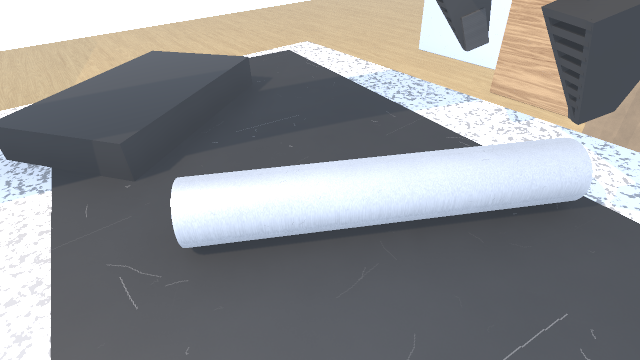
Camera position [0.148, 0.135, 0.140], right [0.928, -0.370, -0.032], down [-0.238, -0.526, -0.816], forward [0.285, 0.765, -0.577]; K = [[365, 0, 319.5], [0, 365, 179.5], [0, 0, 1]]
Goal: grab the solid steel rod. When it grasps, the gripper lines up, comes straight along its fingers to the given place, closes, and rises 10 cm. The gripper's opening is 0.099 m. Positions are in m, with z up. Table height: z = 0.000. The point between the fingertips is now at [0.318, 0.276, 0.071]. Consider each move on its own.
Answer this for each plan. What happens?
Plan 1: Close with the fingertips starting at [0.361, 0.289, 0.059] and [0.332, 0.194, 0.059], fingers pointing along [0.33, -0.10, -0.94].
The fingers miss it, and close on air.
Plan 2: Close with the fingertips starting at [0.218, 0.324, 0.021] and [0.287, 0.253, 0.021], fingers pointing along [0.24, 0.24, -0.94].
A finger hits the solid steel rod on the way in.
